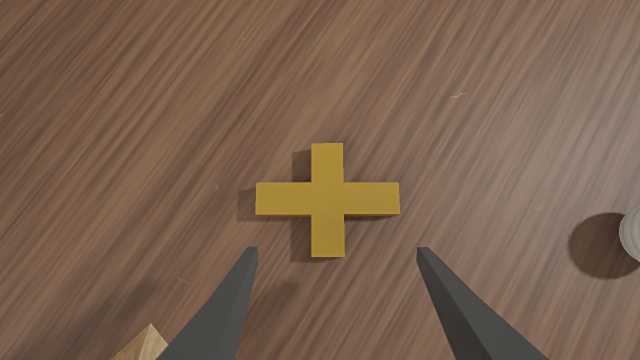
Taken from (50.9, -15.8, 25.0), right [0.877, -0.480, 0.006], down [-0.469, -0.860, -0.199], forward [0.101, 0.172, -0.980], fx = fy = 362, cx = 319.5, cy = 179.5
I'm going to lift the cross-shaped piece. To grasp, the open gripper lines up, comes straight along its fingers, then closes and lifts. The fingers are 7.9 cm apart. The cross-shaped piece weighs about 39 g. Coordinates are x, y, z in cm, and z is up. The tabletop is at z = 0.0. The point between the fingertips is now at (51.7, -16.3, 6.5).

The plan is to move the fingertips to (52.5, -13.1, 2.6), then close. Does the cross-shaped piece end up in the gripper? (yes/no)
no

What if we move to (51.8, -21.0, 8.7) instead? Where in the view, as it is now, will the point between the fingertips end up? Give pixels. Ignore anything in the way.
(396, 353)

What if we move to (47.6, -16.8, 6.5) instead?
(267, 304)

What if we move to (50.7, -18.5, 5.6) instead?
(340, 301)

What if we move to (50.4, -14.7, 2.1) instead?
(302, 239)

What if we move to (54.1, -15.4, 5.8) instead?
(366, 215)

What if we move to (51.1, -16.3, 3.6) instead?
(325, 258)
